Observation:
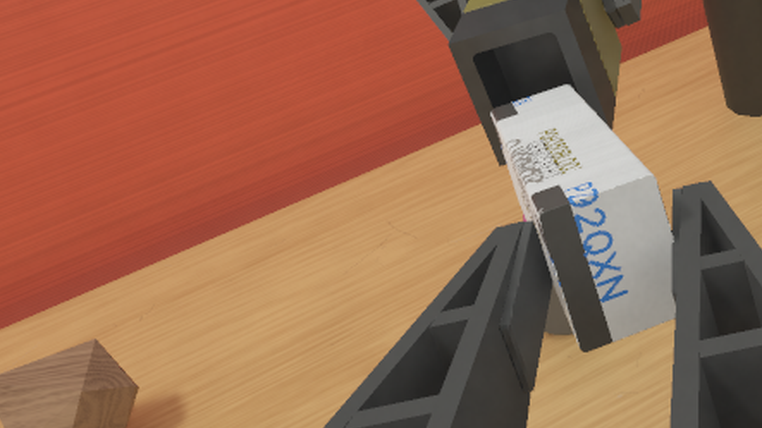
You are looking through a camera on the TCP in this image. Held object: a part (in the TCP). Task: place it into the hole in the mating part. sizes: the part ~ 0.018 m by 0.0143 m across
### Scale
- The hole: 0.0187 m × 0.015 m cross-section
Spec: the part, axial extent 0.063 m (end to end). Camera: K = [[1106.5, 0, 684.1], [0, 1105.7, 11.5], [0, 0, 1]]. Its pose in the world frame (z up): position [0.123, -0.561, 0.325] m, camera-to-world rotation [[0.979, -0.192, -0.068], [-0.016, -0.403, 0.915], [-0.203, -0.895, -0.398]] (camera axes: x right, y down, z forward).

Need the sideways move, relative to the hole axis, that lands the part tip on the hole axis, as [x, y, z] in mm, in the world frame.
[-0.8, 0.3, 8.6]

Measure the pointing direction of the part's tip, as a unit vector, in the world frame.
[-0.30, 0.93, -0.24]

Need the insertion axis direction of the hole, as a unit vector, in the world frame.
[0.00, 1.00, -0.04]

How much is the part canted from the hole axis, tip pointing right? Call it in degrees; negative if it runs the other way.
-10

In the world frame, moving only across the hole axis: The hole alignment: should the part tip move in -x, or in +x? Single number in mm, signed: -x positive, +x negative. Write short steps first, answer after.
Move right ≈ -4.6 mm, along [0.89, -0.02, -0.45]
Move away from the camera ≈ -7.3 mm, along [-0.45, -0.03, -0.89]
x: -4.6 × 0.89 + -7.3 × -0.45 = -0.8 mm
Answer: 0.8

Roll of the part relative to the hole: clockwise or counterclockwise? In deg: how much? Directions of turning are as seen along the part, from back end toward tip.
3° clockwise

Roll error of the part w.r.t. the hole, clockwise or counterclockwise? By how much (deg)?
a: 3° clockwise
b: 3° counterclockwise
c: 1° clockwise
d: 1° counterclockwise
a

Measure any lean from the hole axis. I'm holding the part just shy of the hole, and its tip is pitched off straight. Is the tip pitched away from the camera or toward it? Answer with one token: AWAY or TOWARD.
AWAY

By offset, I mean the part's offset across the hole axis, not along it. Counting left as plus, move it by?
4.6 mm

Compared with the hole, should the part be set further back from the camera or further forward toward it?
Further forward

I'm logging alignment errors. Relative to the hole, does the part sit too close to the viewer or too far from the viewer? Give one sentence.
It sits too far from the viewer.

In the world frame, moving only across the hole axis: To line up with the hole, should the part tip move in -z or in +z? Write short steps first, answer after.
Move right ≈ -4.6 mm, along [0.89, -0.02, -0.45]
Move away from the camera ≈ -7.3 mm, along [-0.45, -0.03, -0.89]
z: -4.6 × -0.45 + -7.3 × -0.89 = 8.6 mm
Answer: +z

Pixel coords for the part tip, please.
(545, 145)

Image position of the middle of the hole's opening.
(531, 90)

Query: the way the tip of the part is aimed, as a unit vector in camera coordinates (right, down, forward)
[-0.26, -0.10, 0.96]

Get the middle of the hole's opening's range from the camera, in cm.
19.3 cm

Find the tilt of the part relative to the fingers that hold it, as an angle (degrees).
21

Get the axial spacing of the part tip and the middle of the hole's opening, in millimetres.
4.6

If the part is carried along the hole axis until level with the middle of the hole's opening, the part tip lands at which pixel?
(548, 132)

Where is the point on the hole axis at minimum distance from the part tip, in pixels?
(528, 102)
